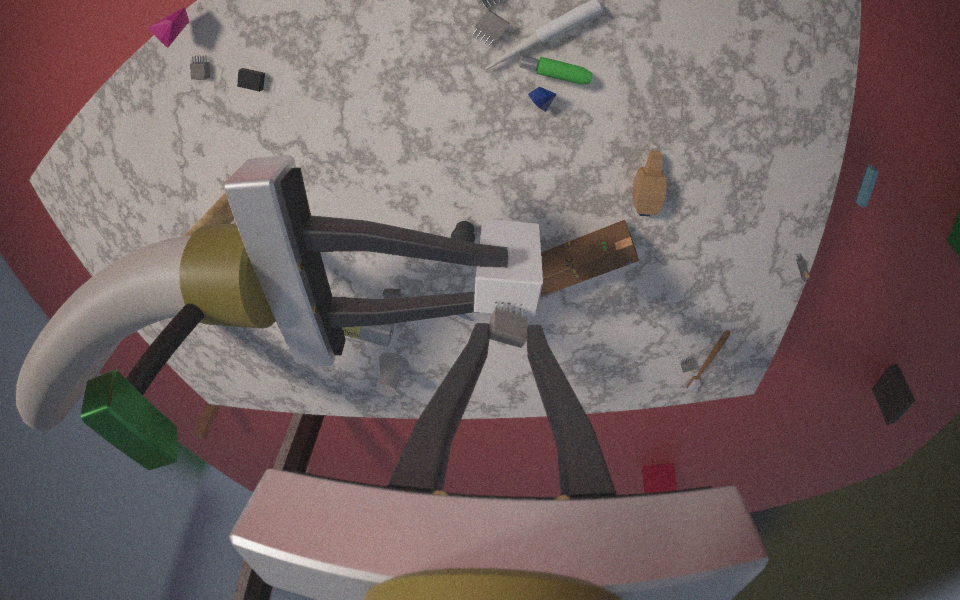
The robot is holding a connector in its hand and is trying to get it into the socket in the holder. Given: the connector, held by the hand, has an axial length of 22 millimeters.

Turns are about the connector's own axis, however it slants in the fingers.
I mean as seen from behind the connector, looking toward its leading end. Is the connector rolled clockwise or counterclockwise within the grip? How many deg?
22° clockwise

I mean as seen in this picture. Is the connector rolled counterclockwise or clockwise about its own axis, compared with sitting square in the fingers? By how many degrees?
22° clockwise

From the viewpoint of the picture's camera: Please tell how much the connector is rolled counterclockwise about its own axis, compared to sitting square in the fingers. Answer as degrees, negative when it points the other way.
-22

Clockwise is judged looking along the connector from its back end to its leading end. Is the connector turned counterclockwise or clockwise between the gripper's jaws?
clockwise
